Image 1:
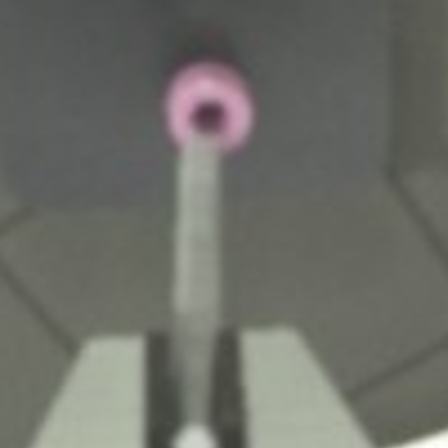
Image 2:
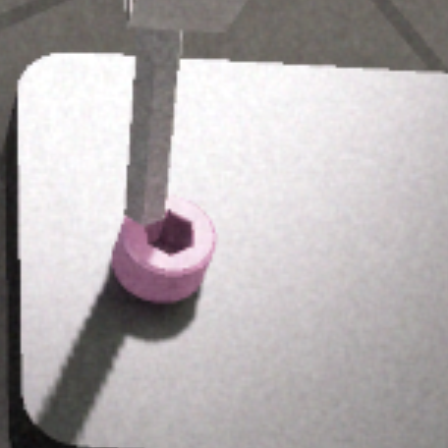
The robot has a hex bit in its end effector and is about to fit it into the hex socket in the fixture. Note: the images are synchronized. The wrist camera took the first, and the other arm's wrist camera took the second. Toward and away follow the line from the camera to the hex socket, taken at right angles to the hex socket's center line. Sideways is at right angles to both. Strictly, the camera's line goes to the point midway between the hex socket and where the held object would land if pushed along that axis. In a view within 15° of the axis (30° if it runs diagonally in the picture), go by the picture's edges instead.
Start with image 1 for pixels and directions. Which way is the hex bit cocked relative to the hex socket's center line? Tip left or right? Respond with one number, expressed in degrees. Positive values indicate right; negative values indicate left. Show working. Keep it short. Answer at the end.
Tip at (200, 147)
30 mm back along its center line: (196, 324)
If it were straight, that would be at (210, 287)
The difference has a component of 16.8 px left
At about 10.32 px/mm, that's 16.8 / 10.32 = 1.6 mm
Its back end leans asin(1.6 / 30) = 3° that way, so its tip points right
Answer: 3

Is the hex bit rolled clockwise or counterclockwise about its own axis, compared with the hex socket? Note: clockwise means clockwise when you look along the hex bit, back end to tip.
Clockwise

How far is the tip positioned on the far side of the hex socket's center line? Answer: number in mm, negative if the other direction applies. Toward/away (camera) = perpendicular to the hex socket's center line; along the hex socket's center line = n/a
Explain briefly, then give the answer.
Image 1: tip at (200, 147), hex socket at (210, 119)
Image 2: tip at (145, 209), hex socket at (169, 232)
Let g be the gap along the axis, d the offset away from image 1's camera, and s the offset to the right in image 1
s ≈ -1.4 mm
In image 1 it looks 3.1 mm out along the axis: 0.43 g + 0.9 d + 0.01 s = 3.1
In image 2 it looks 1.3 mm out along the axis: 0.58 g - 0.29 d - 0.76 s = 1.3
Solving: g = 1.7 mm, d = 2.6 mm
Answer: 2.6

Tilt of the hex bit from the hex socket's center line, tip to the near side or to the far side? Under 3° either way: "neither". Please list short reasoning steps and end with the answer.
Tip at (200, 147)
30 mm back along its center line: (196, 324)
If it were straight, that would be at (210, 287)
The difference has a component of 37.2 px to the far side
At about 8.72 px/mm, that's 37.2 / 8.72 = 4.3 mm
Its back end leans asin(4.3 / 30) = 8° that way, so its tip points to the near side
Answer: Near side
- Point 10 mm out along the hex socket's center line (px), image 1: (213, 160)
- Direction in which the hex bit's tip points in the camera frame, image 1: [0.03, -0.65, 0.76]
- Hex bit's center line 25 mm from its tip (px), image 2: (159, 35)
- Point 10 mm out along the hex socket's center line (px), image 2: (191, 172)
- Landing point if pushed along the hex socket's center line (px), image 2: (141, 219)
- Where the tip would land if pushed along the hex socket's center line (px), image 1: (199, 140)

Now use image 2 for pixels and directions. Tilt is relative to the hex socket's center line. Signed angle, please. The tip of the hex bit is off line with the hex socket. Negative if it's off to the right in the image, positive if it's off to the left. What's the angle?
-9°

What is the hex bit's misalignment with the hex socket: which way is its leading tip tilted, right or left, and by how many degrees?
Right, 9 degrees
